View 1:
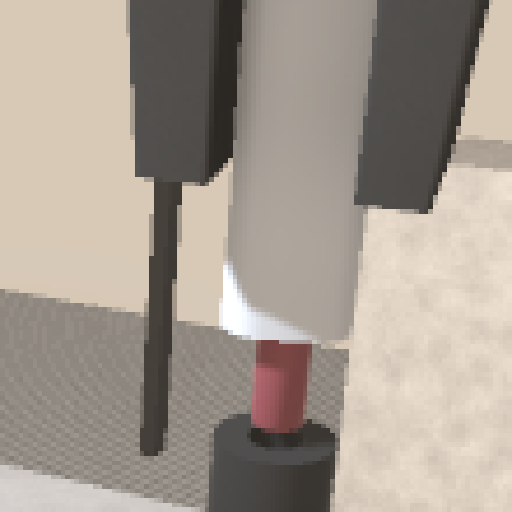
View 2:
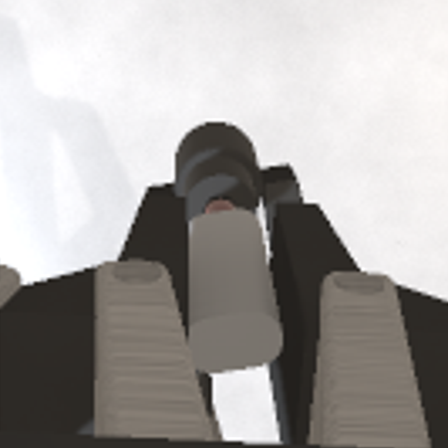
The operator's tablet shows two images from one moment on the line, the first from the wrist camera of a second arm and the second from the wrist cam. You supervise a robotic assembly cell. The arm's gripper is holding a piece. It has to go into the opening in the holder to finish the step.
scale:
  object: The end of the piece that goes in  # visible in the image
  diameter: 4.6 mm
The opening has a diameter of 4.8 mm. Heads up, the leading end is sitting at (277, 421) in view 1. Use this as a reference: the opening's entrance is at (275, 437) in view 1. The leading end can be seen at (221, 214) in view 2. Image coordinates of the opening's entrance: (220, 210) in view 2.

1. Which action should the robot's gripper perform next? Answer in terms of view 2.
It's lined up and straight, so slide it straight in.
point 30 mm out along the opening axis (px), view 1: (312, 70)
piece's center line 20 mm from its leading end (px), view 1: (300, 184)
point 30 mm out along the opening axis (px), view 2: (229, 293)
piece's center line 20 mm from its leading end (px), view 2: (225, 266)
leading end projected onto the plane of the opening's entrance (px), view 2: (220, 210)
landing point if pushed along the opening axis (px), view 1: (275, 437)
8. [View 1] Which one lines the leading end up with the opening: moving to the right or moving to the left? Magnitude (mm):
0.0 mm
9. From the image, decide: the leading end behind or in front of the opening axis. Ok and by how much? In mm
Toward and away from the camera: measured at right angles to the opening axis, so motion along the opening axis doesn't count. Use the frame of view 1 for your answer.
0.0 mm
